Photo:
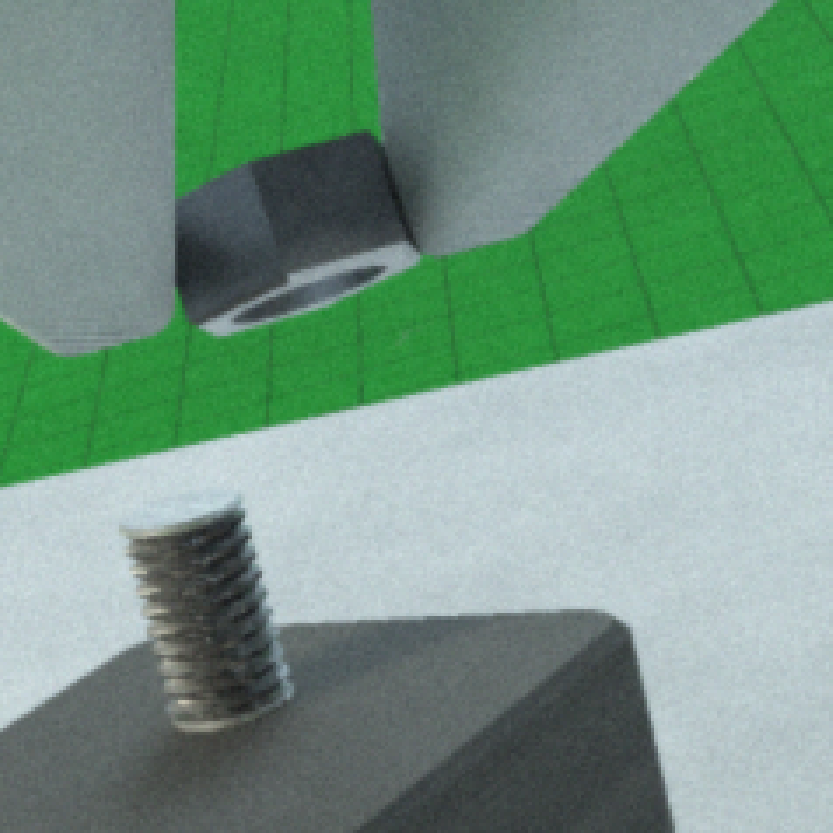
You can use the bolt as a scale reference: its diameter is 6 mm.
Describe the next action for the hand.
Tilt the grasped hex nut's rear end 5° to the right and 18° nearer to the camera, pivoting on its leading end. Shift the grasped hex nut 7.7 mm to the left and 7.1 mm further from the camera. Then slide it straight on.
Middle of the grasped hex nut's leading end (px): (309, 295)
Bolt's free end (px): (179, 507)
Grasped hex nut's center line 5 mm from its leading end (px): (270, 182)
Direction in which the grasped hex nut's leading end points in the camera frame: [0.32, 0.95, 0.02]
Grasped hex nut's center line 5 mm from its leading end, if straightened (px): (280, 178)
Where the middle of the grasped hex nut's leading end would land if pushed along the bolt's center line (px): (359, 500)
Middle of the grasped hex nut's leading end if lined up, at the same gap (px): (127, 313)
